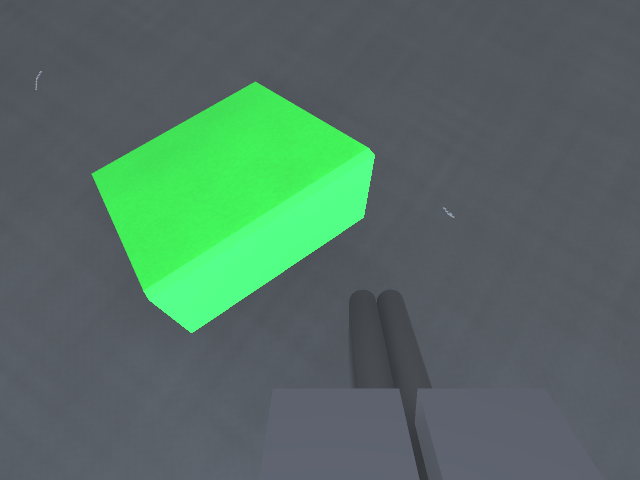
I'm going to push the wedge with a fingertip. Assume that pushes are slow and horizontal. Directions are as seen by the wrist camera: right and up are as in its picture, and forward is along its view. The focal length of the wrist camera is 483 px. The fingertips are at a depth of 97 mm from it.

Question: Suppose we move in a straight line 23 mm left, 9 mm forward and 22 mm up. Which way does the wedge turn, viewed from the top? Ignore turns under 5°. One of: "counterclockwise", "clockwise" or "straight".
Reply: straight

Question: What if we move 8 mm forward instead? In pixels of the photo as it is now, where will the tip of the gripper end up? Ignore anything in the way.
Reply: [370, 324]

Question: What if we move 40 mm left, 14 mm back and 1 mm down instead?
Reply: [151, 350]
